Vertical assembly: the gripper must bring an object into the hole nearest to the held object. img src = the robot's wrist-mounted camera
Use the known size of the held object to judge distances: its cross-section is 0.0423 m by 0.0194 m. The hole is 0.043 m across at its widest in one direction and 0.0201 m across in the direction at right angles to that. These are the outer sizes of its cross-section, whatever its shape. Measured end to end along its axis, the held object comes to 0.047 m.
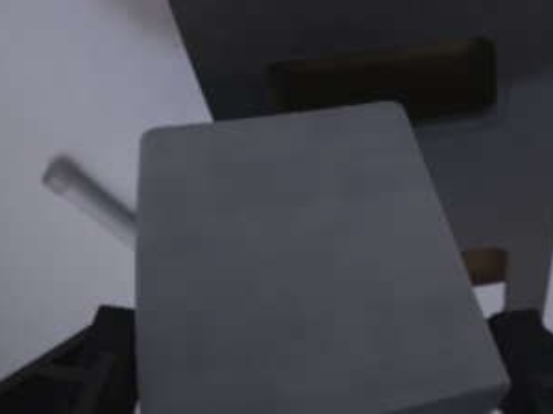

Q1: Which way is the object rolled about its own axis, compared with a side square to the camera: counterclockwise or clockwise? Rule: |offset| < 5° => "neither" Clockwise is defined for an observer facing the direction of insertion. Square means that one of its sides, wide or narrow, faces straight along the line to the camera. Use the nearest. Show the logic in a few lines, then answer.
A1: Across its leading end, its midline runs from [152, 166] to [399, 136]
Square to the camera, that would run from [152, 166] to [399, 135]
So it's rolled about 1° clockwise
So: neither
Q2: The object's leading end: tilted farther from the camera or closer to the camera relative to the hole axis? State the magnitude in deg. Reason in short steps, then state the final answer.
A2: If it were straight, the object would be seen about 47° from end-on
It's seen about 51° from end-on
Its back end leans 51 - 47 = 4° farther from the camera, so its leading end points closer to the camera
So: 4° closer
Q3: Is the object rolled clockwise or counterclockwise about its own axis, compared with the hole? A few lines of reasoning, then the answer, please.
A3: Across its leading end, its midline runs from [152, 166] to [399, 136]
Matched to the hole, that would run from [158, 178] to [398, 124]
So it's rolled about 9° clockwise
So: Clockwise
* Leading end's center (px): [276, 153]
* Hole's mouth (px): [383, 99]
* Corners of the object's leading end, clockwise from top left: [138, 128], [402, 98], [396, 169], [164, 198]
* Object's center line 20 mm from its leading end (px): [293, 259]
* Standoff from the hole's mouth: 14.5 mm
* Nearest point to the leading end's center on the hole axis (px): [387, 157]
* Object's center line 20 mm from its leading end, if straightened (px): [265, 255]
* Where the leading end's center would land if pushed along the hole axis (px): [283, 95]
